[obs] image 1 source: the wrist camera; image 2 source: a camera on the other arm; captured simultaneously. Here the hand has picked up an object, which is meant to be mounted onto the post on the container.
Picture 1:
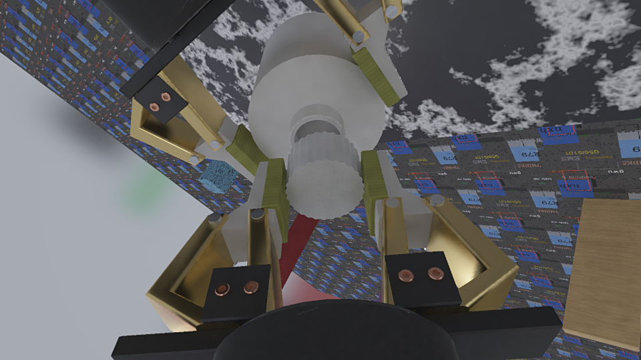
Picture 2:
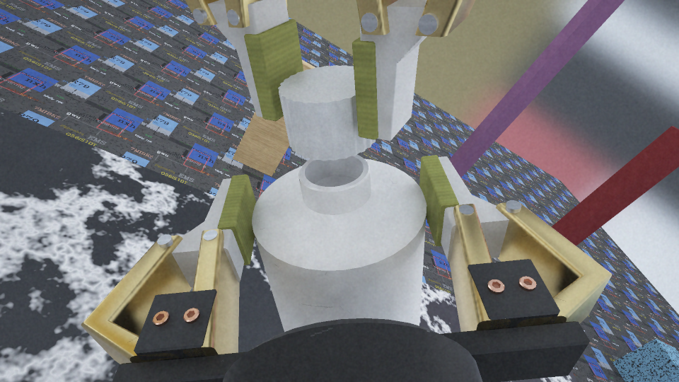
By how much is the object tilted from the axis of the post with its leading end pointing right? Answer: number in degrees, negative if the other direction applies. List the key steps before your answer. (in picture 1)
Leading end at [323, 162]
20 mm back along its center line: [325, 190]
If it were straight, that would be at [325, 191]
The difference has a component of 0.0 px left
At about 2.43 px/mm, that's 0.0 / 2.43 = 0.0 mm
Its rear end leans asin(0.0 / 20) = 0° that way
Final answer: 0
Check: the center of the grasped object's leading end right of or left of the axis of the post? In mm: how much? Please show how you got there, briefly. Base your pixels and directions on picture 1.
Leading end at [323, 162], post at [317, 140]
Gap along the axis ≈ 10.9 mm
Pushed straight on, it lands at [322, 148]
Its miss has a component of 4.6 px right
Scale that way ≈ 2.1 px/mm
Offset = 4.6 / 2.1 = 2.2 mm
Final answer: right, 2.2 mm
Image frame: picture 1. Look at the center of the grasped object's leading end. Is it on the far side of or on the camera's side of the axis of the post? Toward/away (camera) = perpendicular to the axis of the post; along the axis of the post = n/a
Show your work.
Picture 1: leading end at [323, 162], post at [317, 140]
Picture 2: leading end at [333, 136], post at [334, 169]
Let g be the gap along the axis, d the offset away from picture 1's camera, and s the offset to the right in picture 1
s ≈ 2.2 mm
In picture 1 it looks 10.0 mm out along the axis: 0.54 g + 0.84 d - 0.01 s = 10.0
In picture 2 it looks 12.0 mm out along the axis: 0.84 g + 0.44 d + 0.33 s = 12.0
Solving: g = 10.8 mm, d = 5.0 mm
Final answer: far side
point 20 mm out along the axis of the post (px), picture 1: [318, 166]
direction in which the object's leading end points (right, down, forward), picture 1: [-0.03, -0.62, 0.78]
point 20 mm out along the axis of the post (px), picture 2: [328, 120]
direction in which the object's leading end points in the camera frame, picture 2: [0.10, 0.79, 0.60]
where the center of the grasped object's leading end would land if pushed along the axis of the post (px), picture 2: [336, 161]
